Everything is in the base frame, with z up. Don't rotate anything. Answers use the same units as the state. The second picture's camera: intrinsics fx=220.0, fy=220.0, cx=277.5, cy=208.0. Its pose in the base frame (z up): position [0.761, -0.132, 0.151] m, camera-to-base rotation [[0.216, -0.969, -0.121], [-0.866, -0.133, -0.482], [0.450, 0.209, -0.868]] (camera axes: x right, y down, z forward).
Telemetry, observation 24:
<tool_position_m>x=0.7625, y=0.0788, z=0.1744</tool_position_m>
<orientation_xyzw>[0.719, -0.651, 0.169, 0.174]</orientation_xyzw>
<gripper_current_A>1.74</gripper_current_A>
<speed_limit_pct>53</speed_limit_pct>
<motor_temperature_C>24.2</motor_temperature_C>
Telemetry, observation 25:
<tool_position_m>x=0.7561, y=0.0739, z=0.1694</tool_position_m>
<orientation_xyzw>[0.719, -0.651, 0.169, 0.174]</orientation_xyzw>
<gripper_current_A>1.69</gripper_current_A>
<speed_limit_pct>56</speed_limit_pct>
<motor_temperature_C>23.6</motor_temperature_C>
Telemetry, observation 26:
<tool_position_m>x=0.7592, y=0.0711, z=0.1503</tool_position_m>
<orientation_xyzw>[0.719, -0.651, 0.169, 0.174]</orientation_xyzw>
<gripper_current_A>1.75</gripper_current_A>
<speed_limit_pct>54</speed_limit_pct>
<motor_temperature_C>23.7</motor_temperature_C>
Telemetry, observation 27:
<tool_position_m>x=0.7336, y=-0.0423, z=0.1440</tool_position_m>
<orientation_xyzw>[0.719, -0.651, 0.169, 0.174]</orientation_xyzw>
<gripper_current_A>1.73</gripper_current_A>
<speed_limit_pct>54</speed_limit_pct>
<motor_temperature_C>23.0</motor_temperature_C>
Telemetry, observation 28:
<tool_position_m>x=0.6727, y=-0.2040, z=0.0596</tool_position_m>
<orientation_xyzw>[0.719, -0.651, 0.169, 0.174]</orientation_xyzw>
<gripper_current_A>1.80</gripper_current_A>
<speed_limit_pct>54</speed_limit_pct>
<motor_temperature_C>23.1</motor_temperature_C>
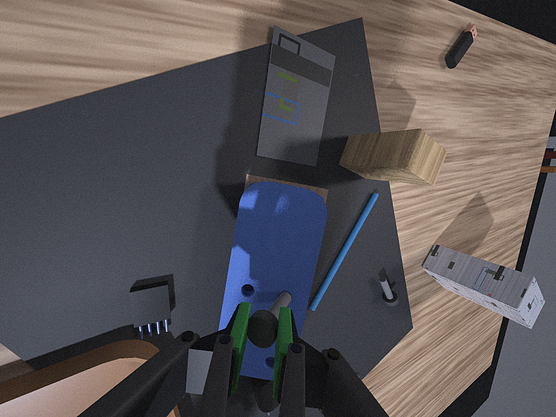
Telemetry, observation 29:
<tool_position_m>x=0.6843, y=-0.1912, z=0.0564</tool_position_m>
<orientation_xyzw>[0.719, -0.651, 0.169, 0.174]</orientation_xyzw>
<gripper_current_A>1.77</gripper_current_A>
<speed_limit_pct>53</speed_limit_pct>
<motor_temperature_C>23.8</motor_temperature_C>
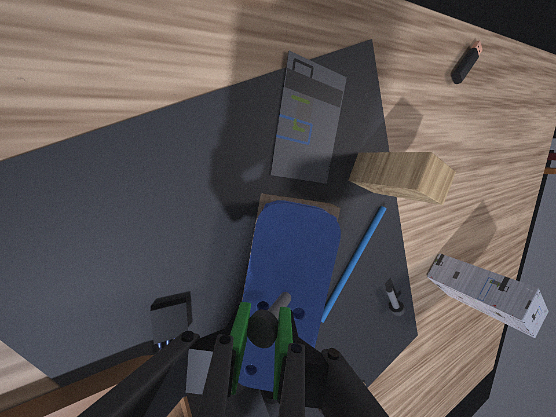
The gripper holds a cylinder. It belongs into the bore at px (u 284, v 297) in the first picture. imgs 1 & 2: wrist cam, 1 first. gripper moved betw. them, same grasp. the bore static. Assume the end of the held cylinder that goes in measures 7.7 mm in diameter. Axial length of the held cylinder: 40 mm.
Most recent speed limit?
53%
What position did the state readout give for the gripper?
x=0.6843, y=-0.1912, z=0.0564
